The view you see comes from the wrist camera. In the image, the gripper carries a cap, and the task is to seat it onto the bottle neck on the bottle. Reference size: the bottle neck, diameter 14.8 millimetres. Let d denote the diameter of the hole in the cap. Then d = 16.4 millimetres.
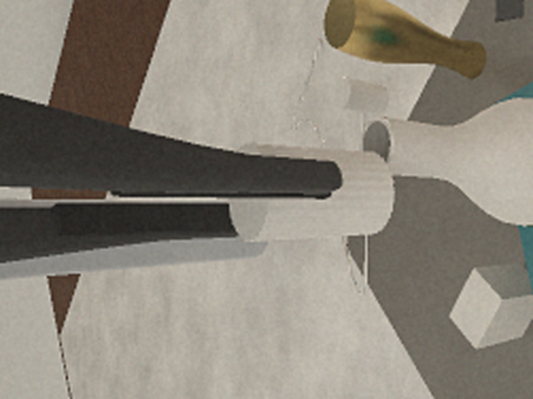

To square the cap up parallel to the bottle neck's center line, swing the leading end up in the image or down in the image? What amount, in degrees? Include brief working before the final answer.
Leading end at [370, 193]
10 mm back along its center line: [330, 192]
If it were straight, that would be at [331, 191]
The difference has a component of 1.2 px down in the image
At about 4.25 px/mm, that's 1.2 / 4.25 = 0.3 mm
Its back end leans asin(0.3 / 10) = 2° that way, so its leading end points up in the image
Final answer: down, 2°
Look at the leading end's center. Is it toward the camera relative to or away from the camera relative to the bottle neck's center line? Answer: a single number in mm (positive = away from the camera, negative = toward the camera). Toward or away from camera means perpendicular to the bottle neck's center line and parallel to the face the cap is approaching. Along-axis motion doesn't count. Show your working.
Leading end at [370, 193], bottle neck at [376, 144]
Gap along the axis ≈ 2.3 mm
Pushed straight on, it lands at [378, 193]
Its miss has a component of 5.7 px toward the camera
Scale that way ≈ 2.29 px/mm
Offset = 5.7 / 2.29 = 2.5 mm
Final answer: -2.5
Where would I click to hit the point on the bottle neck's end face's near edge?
[393, 145]
